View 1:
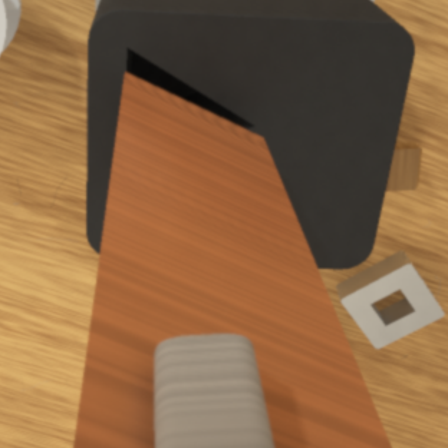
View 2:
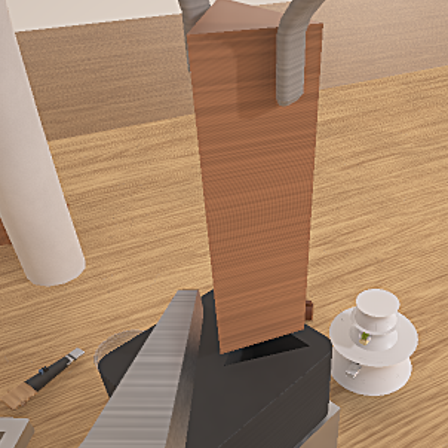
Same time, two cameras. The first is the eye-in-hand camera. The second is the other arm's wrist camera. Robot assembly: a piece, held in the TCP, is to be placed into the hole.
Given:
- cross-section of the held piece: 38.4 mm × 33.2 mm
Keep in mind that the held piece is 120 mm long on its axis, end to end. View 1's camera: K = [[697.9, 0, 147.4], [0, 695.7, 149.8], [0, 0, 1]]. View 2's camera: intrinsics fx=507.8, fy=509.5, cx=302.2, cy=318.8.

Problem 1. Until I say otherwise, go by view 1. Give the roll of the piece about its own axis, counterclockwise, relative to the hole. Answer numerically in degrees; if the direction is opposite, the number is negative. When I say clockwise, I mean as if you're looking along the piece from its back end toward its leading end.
6
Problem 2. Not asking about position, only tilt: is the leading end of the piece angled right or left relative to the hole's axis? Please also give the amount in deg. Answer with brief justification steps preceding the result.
Leading end at (174, 142)
50 mm back along its center line: (182, 241)
If it were straight, that would be at (179, 253)
The difference has a component of 3.8 px right
At about 5.42 px/mm, that's 3.8 / 5.42 = 0.7 mm
Its back end leans asin(0.7 / 50) = 1° that way, so its leading end points left
Answer: left, 1°
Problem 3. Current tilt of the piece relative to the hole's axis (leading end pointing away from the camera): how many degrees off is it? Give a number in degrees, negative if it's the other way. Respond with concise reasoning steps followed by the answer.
If it were straight, the piece would be seen about 24° from end-on
It's seen about 21° from end-on
Its back end leans 24 - 21 = 3° closer to the camera, so its leading end points farther from the camera
Answer: 3
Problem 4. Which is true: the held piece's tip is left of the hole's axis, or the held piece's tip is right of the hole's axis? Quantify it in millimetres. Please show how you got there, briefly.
Leading end at (174, 142), hole at (168, 121)
Gap along the axis ≈ 8.8 mm
Pushed straight in, it lands at (174, 129)
Its miss has a component of 5.8 px right
Scale that way ≈ 3.83 px/mm
Offset = 5.8 / 3.83 = 1.5 mm
Answer: right, 1.5 mm
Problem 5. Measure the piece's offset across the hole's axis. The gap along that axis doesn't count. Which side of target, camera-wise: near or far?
Far.
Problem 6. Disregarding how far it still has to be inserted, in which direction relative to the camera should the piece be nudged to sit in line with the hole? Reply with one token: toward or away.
toward
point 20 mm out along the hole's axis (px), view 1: (169, 154)
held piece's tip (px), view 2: (254, 324)
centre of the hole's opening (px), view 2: (261, 338)
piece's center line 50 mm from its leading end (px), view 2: (251, 229)
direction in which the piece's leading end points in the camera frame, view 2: [-0.04, 0.71, 0.70]
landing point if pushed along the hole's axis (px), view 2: (255, 338)
